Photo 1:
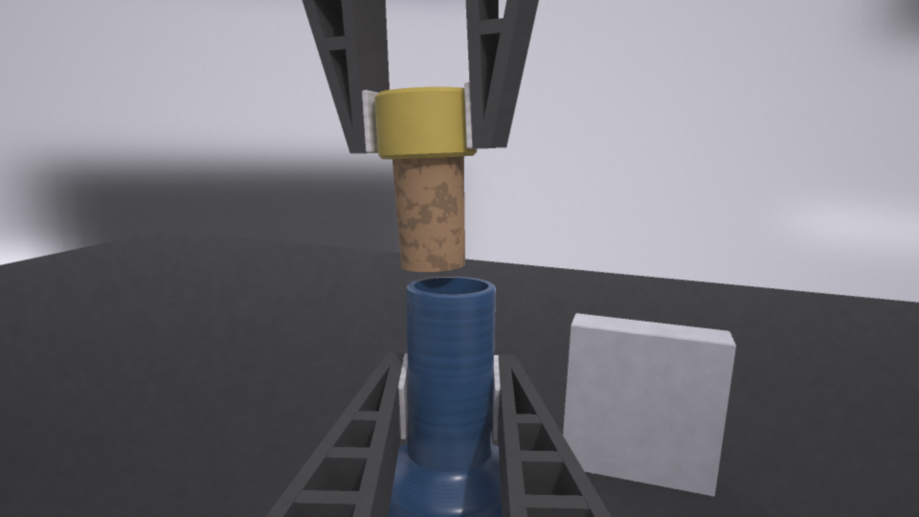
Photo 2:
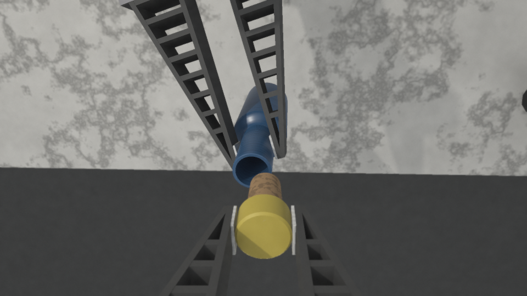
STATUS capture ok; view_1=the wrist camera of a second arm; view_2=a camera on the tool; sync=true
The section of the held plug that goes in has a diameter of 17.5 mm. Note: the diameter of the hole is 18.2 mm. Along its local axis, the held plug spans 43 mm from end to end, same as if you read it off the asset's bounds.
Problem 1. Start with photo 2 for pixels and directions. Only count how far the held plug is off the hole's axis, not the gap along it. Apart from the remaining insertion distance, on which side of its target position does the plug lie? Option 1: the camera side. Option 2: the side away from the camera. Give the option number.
2

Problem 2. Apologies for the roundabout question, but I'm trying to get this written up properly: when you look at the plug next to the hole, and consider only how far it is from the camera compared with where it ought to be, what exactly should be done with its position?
Move it closer to the camera

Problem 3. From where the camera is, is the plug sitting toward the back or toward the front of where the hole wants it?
back

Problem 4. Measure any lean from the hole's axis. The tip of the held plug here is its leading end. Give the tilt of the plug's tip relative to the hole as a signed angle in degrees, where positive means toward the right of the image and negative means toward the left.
-3°

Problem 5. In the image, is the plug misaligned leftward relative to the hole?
No
